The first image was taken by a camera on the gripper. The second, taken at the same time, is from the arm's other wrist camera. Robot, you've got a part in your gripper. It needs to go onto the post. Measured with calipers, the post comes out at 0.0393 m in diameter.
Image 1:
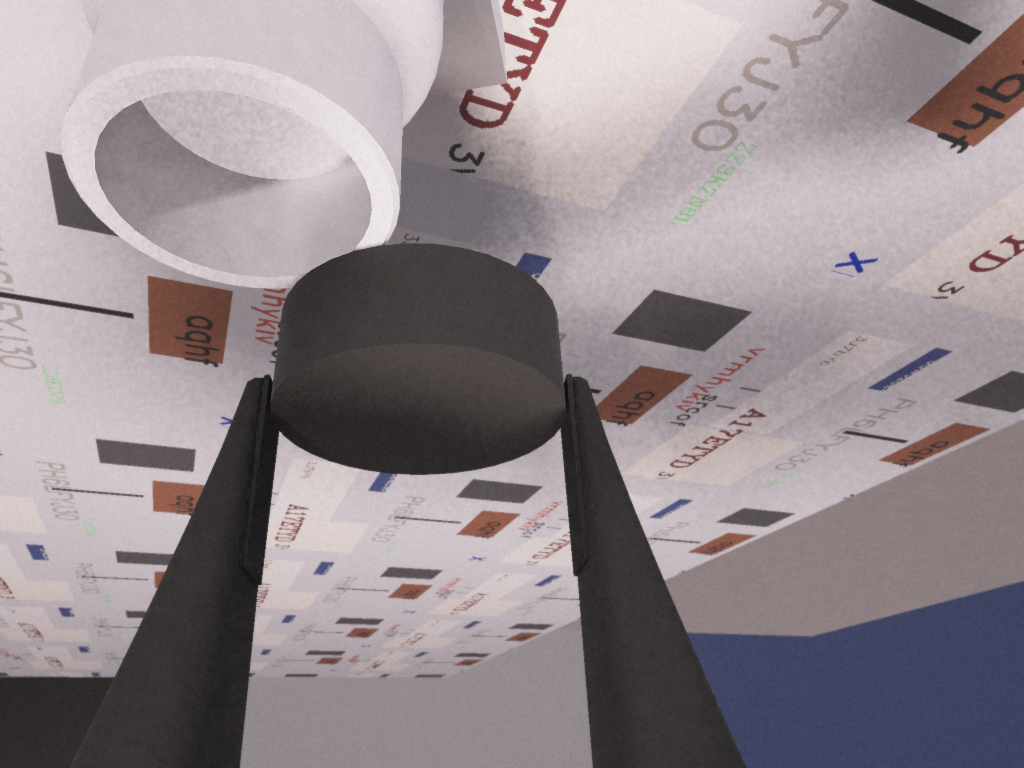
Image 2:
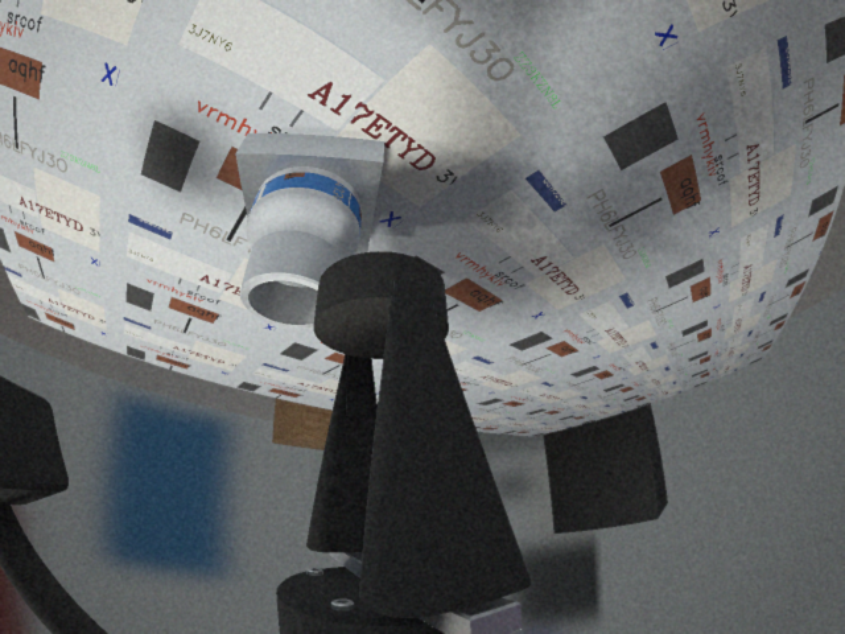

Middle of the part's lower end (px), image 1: [422, 330]
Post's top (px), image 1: [240, 198]
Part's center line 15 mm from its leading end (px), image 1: [421, 412]
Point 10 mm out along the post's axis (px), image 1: [229, 261]
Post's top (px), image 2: [288, 305]
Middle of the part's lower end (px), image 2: [381, 291]
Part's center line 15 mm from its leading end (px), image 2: [381, 330]
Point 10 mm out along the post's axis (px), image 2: [285, 328]
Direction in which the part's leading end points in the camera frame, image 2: [-0.05, -0.87, 0.48]
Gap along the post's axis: 0.2 mm
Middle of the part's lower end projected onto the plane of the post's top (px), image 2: [381, 291]
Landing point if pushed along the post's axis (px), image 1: [422, 329]
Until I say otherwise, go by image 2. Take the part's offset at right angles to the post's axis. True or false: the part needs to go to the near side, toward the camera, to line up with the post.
False
